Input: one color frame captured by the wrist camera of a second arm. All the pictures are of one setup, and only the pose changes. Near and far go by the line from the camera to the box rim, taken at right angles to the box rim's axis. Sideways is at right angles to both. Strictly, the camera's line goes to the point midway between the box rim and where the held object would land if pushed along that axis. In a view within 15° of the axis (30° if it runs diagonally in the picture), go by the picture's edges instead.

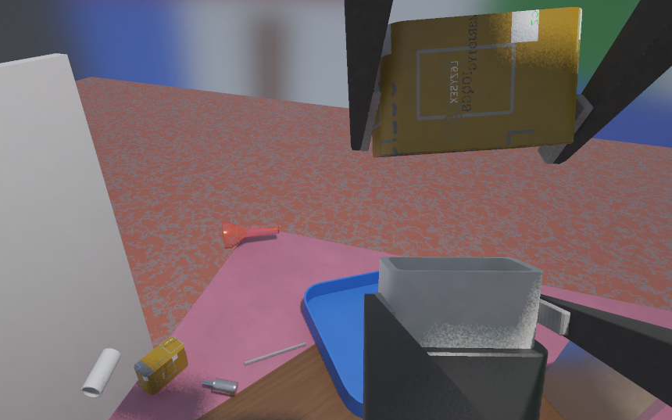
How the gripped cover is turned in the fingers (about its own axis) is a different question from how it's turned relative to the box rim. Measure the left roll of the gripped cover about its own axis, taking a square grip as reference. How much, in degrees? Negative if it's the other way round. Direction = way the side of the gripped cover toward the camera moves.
0
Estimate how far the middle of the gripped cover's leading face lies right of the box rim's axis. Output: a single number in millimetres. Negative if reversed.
-0.2
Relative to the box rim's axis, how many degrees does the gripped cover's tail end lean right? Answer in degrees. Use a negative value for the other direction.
-3
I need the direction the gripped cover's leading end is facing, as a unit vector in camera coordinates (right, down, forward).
[0.06, 0.98, 0.17]

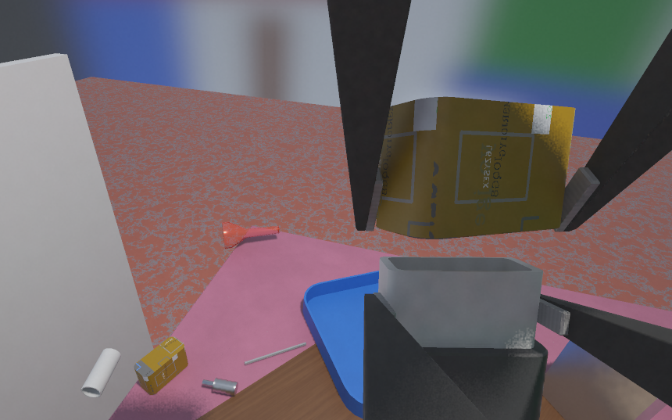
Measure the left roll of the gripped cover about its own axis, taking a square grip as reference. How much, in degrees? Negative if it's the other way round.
-23
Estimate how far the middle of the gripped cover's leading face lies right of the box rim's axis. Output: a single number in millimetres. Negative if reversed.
+2.0
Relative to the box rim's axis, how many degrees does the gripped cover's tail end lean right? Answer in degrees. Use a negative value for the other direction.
0
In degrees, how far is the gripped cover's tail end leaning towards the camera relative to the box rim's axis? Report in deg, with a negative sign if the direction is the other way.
0
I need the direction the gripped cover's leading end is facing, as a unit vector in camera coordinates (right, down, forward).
[0.00, 0.98, 0.18]

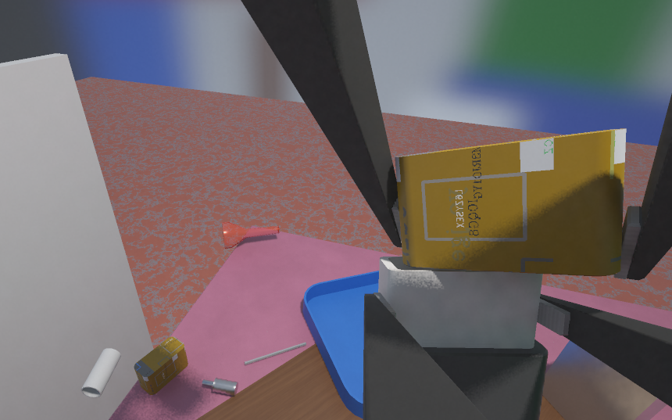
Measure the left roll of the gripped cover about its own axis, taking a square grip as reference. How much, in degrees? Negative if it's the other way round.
-5
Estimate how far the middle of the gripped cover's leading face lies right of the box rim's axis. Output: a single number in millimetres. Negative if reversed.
+10.2
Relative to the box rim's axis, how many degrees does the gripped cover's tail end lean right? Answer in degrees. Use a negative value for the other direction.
-6
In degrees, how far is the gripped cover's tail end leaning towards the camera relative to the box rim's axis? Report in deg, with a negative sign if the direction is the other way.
+4
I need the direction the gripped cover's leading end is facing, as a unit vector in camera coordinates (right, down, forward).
[0.13, 0.97, 0.19]

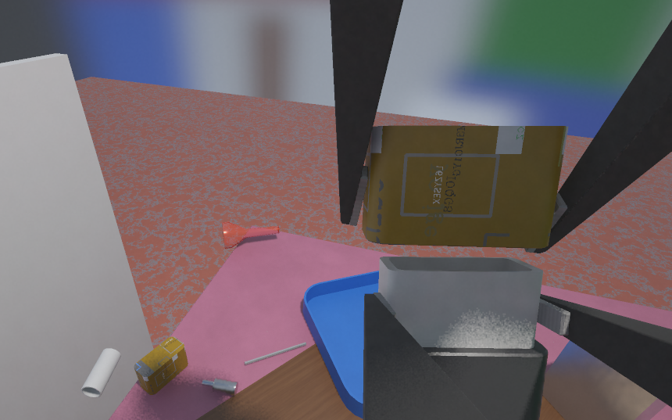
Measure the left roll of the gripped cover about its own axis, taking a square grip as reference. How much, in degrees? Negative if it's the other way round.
-1
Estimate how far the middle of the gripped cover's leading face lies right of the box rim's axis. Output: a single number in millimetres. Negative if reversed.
-2.8
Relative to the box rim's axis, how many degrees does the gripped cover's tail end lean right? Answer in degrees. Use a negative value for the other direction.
+2
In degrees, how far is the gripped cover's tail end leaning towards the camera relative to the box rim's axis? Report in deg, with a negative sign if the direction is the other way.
+2
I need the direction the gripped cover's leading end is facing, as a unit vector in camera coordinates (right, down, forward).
[-0.01, 0.97, 0.23]

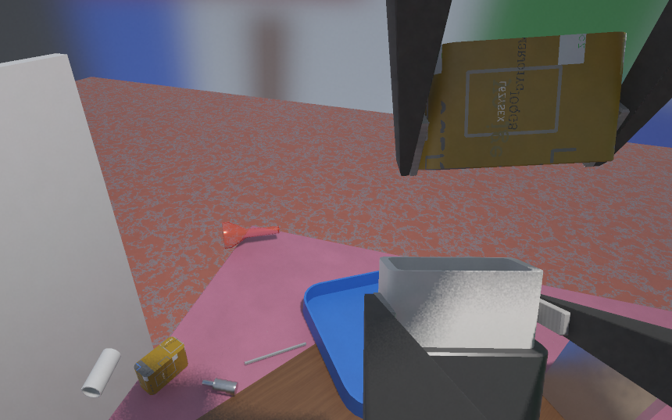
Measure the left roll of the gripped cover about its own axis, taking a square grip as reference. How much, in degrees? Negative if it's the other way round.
0
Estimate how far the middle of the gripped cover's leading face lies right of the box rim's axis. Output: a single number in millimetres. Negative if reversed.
+9.8
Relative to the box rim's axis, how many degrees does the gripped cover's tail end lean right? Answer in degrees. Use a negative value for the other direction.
-2
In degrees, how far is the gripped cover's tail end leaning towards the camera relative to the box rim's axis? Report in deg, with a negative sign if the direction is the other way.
+1
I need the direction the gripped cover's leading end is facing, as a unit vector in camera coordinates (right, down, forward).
[0.05, 0.98, 0.18]

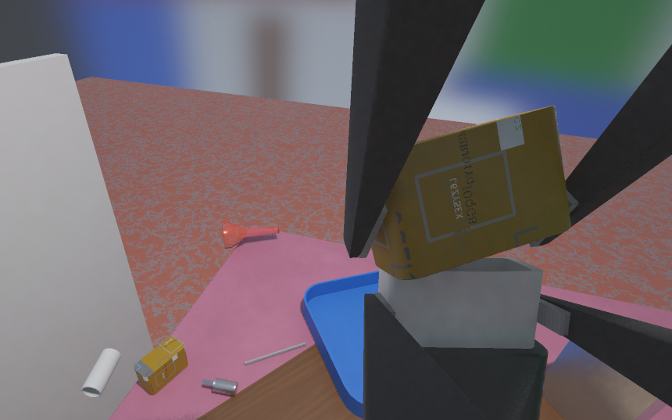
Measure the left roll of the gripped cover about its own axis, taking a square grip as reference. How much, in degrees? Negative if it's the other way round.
+5
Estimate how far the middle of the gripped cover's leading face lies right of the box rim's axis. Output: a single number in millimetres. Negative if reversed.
+2.5
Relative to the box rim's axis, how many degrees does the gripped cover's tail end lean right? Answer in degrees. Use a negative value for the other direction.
-14
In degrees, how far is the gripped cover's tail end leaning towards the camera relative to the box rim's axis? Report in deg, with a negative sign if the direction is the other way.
+7
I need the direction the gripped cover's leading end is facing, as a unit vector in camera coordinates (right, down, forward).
[0.26, 0.95, 0.18]
